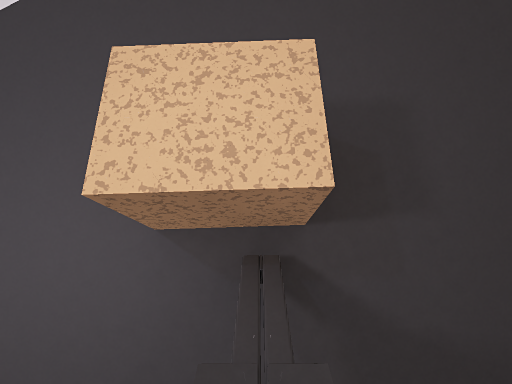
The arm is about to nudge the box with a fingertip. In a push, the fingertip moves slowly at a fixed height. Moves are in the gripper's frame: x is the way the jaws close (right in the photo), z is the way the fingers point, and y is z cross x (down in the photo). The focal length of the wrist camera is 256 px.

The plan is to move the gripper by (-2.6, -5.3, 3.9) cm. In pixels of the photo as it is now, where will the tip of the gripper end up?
(223, 164)

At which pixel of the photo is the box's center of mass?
(222, 148)

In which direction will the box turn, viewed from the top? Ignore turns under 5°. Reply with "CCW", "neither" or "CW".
neither
